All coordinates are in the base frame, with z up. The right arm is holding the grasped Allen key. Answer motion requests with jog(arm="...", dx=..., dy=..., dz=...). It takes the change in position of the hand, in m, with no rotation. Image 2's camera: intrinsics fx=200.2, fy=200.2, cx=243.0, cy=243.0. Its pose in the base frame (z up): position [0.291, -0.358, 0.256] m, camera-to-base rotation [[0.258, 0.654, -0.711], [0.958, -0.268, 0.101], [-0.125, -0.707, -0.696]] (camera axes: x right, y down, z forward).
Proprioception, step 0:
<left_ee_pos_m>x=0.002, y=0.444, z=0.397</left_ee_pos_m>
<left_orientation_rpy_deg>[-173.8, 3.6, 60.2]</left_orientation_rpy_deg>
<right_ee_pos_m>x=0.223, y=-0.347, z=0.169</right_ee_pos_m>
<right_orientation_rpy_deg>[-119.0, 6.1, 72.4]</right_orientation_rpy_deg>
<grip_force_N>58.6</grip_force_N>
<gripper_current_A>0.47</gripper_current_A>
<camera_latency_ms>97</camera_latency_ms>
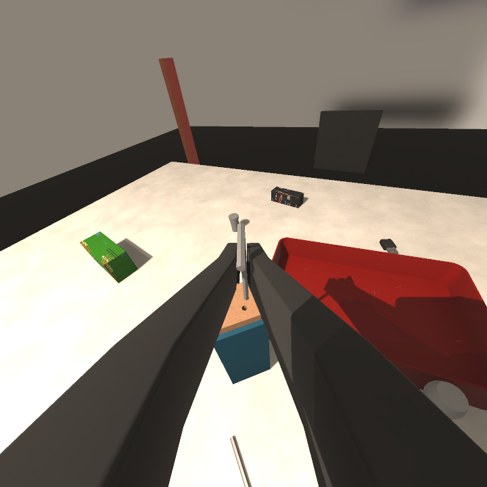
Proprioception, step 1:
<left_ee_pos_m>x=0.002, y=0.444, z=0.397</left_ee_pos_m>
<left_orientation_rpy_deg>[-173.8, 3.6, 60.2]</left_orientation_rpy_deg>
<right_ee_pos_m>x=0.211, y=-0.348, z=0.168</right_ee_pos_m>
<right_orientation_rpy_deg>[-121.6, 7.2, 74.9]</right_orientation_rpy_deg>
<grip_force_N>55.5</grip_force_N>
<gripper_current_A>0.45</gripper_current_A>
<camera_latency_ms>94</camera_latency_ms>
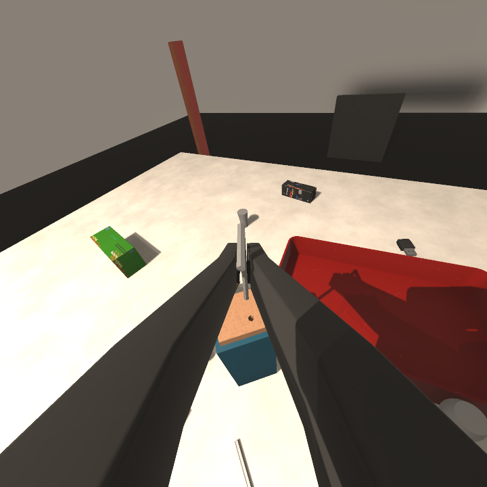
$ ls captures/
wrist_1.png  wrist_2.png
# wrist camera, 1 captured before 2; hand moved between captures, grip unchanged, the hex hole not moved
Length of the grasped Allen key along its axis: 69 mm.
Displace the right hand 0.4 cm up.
jog(arm="right", dx=0.000, dy=0.000, dz=0.004)
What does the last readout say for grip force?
55.5 N
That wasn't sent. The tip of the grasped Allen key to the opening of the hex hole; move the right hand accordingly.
jog(arm="right", dx=0.011, dy=-0.001, dz=-0.010)
